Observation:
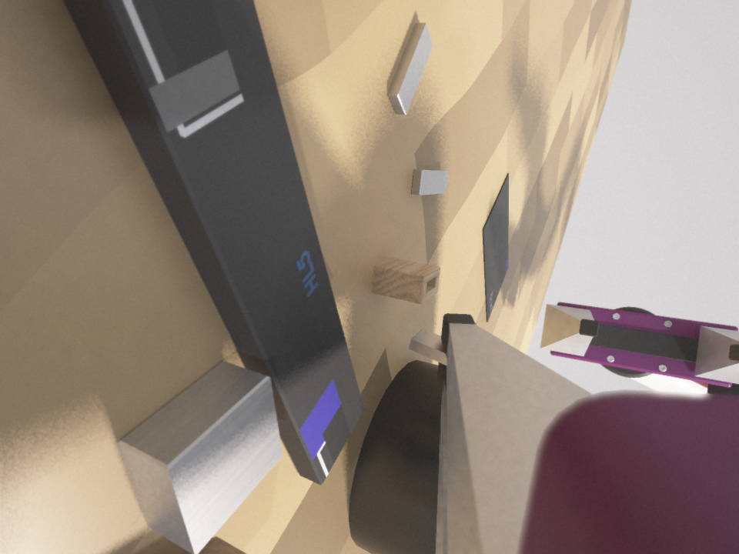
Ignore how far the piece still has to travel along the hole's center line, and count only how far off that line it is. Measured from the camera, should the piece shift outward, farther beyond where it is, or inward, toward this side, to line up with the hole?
Outward
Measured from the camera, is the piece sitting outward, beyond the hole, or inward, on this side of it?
Inward
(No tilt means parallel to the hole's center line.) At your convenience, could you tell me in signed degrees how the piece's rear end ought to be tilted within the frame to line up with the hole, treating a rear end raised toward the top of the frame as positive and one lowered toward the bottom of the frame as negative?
+8.3°
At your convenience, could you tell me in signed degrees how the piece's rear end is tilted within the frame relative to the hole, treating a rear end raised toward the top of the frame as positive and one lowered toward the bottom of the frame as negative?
-8.3°
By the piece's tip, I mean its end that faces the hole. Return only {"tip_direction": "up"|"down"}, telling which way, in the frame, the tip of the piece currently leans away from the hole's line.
{"tip_direction": "up"}
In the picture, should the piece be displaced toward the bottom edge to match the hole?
No
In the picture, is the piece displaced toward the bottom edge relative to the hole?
Yes
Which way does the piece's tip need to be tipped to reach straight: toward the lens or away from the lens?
Away from the lens, by 3.8°.
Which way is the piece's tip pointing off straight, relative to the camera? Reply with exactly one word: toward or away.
toward
